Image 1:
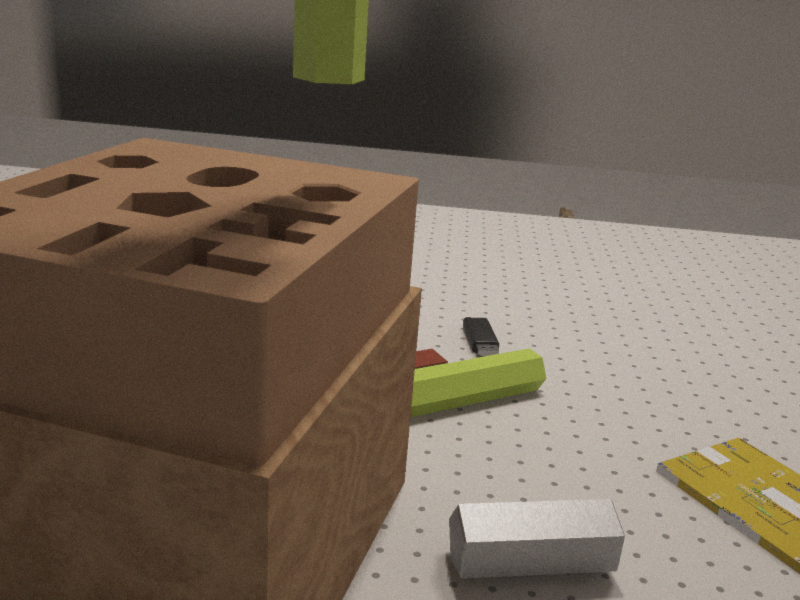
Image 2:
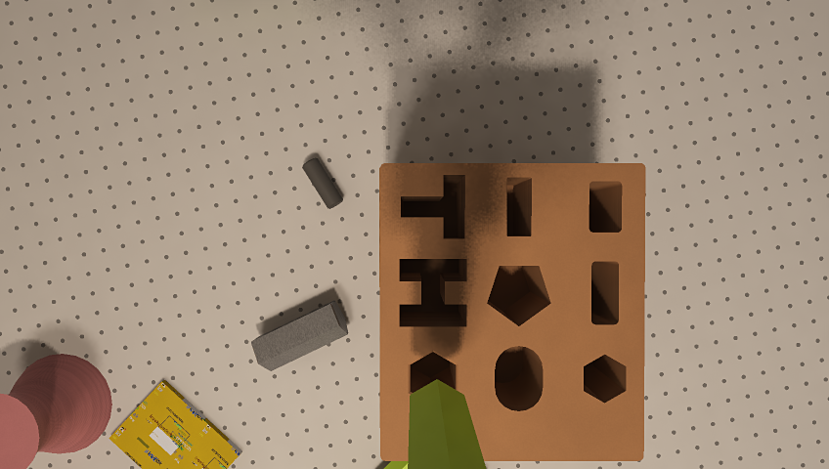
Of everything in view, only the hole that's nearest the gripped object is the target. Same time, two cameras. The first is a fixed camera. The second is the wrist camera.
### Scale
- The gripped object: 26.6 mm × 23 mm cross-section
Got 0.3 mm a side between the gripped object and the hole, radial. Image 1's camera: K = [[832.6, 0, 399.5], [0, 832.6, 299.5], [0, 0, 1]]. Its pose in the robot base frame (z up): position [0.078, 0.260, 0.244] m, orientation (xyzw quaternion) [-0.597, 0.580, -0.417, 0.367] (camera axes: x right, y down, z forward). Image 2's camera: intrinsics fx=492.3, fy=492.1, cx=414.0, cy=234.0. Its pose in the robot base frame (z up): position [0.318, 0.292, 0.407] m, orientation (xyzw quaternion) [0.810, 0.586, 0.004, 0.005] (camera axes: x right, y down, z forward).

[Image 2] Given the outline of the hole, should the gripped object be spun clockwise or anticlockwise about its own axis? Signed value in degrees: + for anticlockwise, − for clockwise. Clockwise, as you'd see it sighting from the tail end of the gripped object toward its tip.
0
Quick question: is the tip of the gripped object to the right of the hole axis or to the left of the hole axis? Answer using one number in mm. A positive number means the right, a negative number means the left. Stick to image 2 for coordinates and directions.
+0.1
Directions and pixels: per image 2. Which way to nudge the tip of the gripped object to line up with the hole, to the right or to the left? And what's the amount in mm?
0.1 mm left
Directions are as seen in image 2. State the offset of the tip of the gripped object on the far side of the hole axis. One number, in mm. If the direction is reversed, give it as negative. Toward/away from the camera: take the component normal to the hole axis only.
+0.2
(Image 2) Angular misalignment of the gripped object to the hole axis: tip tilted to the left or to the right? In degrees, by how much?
0 degrees
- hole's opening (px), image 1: (324, 192)
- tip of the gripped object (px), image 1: (328, 78)
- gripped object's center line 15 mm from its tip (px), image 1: (330, 36)
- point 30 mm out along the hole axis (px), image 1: (327, 114)
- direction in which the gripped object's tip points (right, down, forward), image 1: [-0.07, 0.92, 0.38]
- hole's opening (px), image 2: (432, 378)
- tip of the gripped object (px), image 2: (437, 410)
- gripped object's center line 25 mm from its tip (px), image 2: (440, 435)
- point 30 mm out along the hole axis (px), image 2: (435, 399)
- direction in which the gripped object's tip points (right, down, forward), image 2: [0.00, -0.01, 1.00]
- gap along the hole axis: 43.3 mm
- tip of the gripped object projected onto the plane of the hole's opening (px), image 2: (433, 379)
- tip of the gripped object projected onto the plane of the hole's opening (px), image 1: (324, 192)
